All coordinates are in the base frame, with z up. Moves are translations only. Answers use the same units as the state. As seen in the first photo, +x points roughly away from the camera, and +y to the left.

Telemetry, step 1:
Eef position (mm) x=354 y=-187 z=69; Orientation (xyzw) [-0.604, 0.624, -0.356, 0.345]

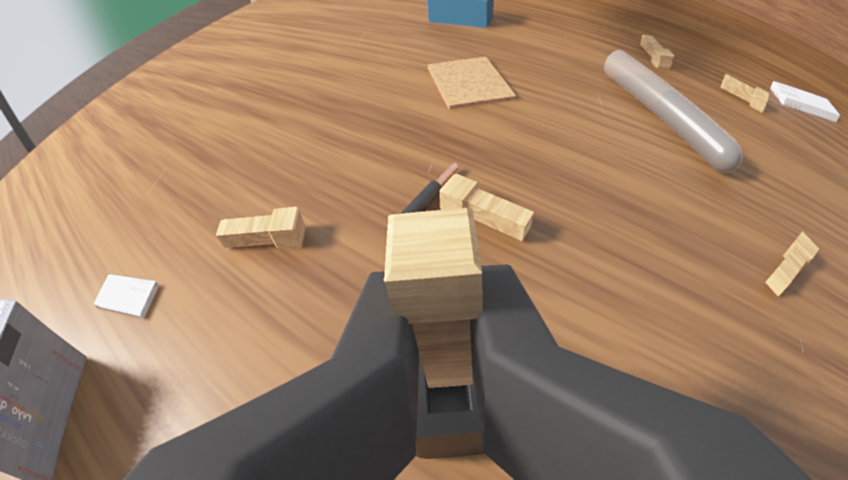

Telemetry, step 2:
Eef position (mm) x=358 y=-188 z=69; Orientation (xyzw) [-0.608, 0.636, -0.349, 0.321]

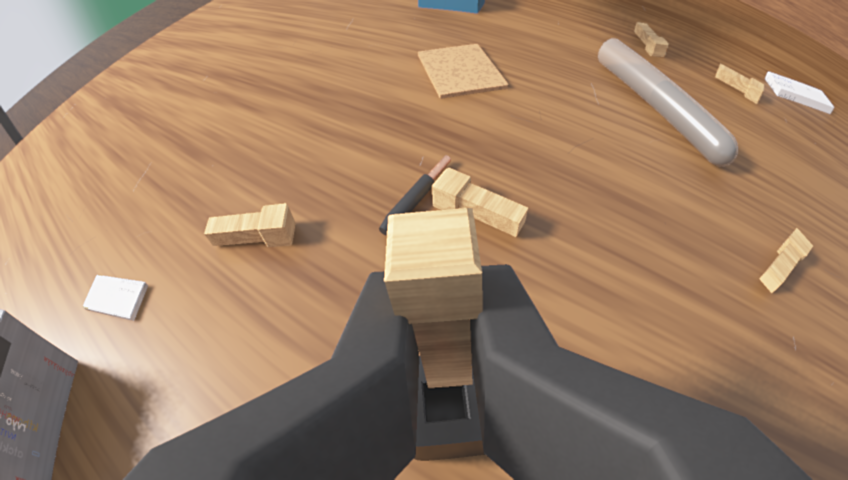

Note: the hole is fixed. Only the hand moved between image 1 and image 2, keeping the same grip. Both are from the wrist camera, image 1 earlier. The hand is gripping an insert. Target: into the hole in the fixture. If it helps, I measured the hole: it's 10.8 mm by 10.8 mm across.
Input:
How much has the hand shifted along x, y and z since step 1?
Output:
x=4 y=-1 z=0
